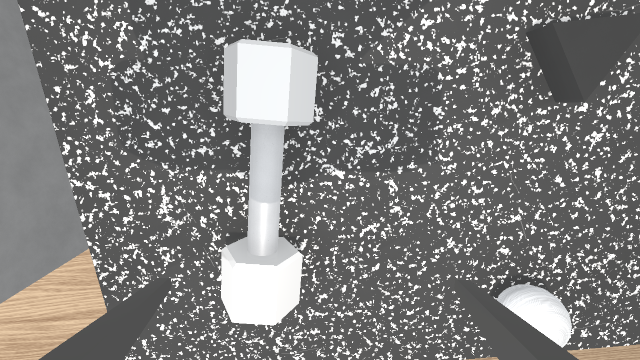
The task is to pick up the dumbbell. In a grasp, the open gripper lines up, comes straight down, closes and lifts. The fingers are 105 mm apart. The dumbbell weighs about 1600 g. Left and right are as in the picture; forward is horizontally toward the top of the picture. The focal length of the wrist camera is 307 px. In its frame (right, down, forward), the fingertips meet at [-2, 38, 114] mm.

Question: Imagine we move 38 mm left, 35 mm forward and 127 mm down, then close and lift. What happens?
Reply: It swings in the fingers, since they grip too far from its center of mass.

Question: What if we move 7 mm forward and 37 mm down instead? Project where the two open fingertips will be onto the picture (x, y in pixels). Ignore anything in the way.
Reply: [204, 225] and [423, 227]

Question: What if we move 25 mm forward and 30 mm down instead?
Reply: [195, 194] and [431, 196]

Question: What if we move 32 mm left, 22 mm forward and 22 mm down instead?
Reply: [112, 206] and [362, 208]

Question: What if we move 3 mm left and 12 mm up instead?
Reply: [145, 302] and [461, 303]
